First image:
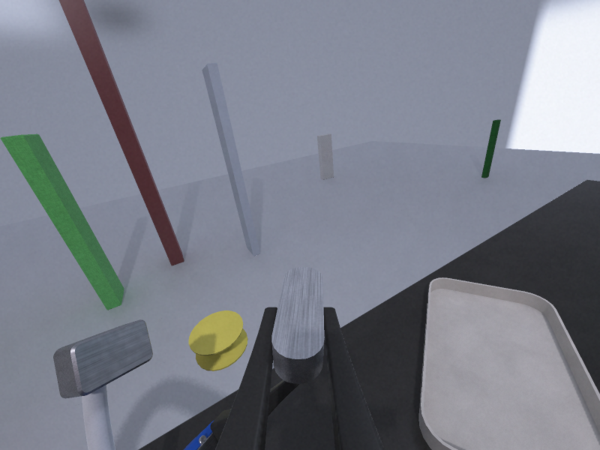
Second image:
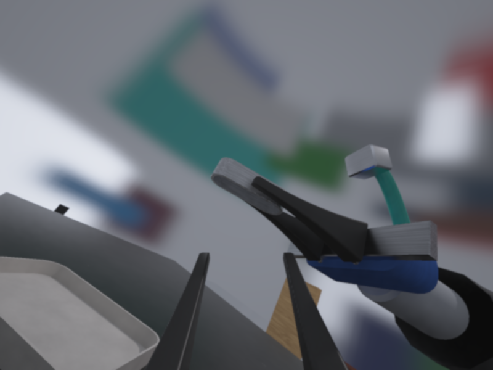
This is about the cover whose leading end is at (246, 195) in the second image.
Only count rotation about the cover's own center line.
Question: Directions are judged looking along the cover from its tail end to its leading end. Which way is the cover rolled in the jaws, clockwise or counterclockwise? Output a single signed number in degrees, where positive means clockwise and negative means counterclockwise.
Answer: 4.0
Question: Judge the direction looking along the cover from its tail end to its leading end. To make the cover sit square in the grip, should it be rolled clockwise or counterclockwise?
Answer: counterclockwise
